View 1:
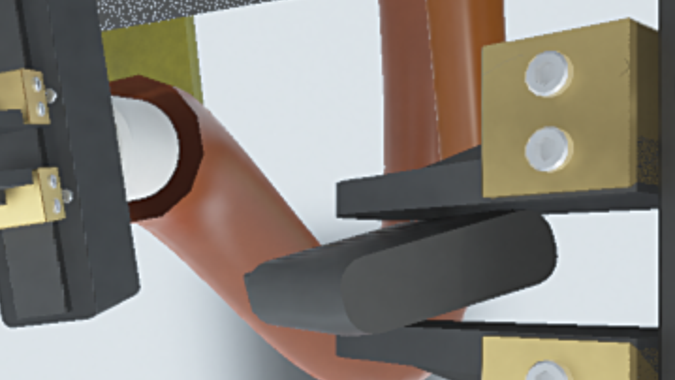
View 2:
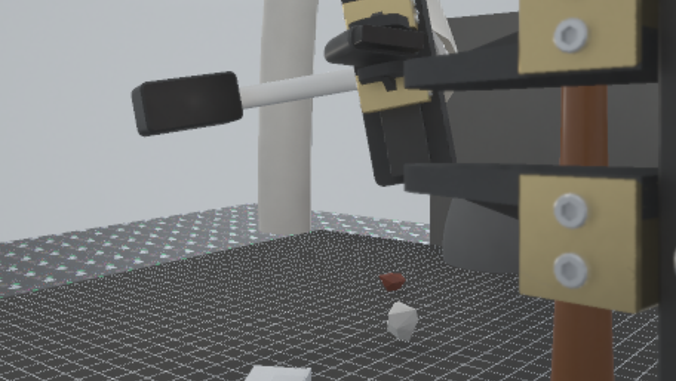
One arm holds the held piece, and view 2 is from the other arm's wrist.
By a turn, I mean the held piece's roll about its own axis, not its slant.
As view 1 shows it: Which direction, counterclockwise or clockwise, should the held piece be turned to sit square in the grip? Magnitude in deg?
16° clockwise

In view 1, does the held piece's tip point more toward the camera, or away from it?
Away

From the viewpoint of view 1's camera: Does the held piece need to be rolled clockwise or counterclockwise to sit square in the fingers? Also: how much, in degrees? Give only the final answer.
16° clockwise

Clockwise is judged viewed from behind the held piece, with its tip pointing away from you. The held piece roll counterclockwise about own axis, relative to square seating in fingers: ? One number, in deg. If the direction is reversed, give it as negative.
16

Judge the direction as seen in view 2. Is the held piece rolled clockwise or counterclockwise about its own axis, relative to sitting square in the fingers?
Clockwise
